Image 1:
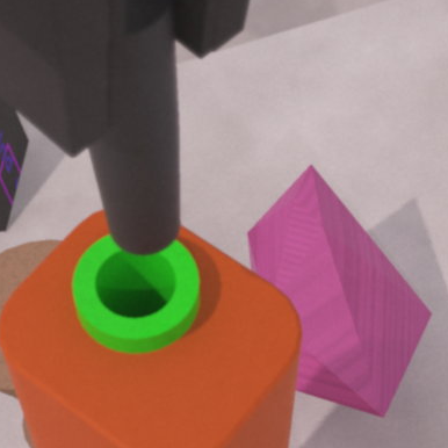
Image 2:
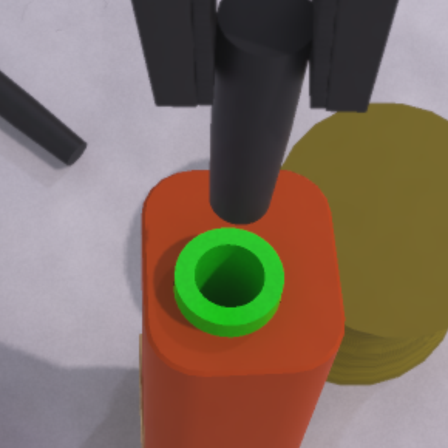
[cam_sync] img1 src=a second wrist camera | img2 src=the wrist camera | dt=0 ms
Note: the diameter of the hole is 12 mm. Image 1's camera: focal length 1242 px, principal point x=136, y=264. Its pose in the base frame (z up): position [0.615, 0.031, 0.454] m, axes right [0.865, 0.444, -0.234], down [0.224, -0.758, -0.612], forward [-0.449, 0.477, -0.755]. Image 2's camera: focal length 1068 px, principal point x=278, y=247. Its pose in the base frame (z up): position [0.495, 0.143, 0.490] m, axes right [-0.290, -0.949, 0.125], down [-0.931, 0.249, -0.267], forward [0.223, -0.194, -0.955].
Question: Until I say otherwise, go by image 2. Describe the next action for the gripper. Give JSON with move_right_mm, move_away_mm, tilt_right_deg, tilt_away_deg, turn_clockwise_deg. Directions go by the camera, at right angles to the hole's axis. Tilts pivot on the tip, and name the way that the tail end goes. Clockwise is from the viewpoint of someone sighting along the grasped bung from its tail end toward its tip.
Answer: {"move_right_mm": 0.2, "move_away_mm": -3.5, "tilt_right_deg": 0, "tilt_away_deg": 1, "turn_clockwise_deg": 0}
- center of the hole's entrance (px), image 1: x=135, y=282
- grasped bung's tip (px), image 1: x=144, y=225
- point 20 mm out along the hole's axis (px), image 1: x=126, y=208
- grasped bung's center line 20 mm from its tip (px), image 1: x=132, y=132
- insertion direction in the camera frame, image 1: [0.06, 0.51, 0.86]
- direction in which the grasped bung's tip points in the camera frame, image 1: [0.08, 0.52, 0.85]
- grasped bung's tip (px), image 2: x=239, y=197
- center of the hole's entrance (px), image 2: x=229, y=275
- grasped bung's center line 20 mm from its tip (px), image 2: x=250, y=125
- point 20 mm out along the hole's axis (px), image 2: x=238, y=215
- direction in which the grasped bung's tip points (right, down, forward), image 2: [-0.11, 0.46, 0.88]
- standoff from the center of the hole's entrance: 0.0196 m
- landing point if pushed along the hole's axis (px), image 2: x=231, y=257
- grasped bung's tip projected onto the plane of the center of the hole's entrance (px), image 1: x=151, y=296

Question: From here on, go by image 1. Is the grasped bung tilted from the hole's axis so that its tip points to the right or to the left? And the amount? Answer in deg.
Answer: 1.0° right

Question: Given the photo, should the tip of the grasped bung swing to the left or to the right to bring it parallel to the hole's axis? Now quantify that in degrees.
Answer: 1.0° left
